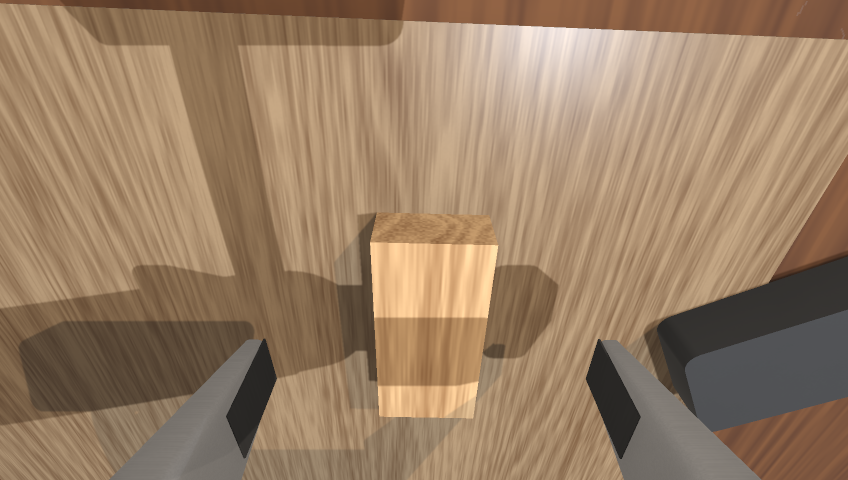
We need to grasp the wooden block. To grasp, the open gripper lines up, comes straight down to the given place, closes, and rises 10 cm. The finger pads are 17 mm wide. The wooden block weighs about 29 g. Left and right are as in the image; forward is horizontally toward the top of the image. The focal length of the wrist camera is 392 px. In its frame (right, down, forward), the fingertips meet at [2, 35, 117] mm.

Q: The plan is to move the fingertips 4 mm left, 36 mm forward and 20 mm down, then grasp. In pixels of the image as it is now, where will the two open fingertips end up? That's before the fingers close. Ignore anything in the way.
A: [257, 220] and [580, 220]

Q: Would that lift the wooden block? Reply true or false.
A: true

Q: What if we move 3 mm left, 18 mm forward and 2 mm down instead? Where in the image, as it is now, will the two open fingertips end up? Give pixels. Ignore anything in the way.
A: [249, 310] and [591, 310]

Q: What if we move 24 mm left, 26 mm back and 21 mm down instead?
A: [241, 365] and [493, 365]
